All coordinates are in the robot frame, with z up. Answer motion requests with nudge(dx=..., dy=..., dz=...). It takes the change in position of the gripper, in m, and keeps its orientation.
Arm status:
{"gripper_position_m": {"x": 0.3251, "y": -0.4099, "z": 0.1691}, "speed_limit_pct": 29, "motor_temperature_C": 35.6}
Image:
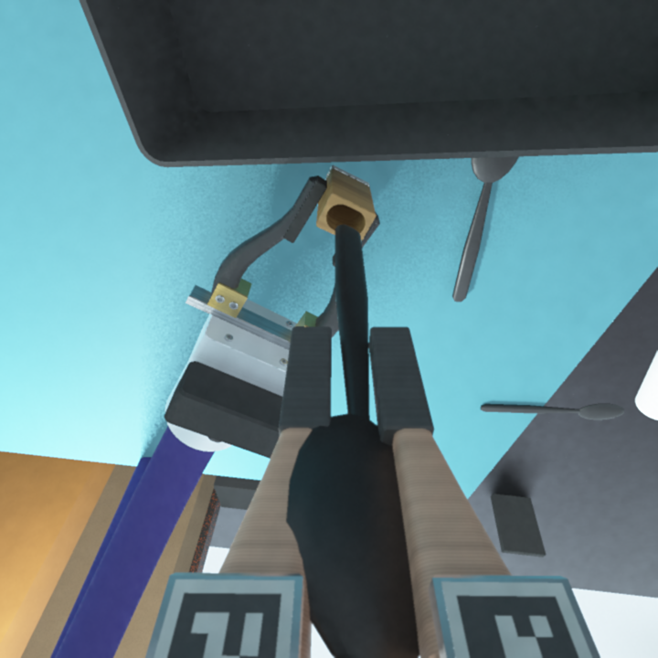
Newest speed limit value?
29%

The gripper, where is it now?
{"x": 0.3251, "y": -0.4099, "z": 0.1691}
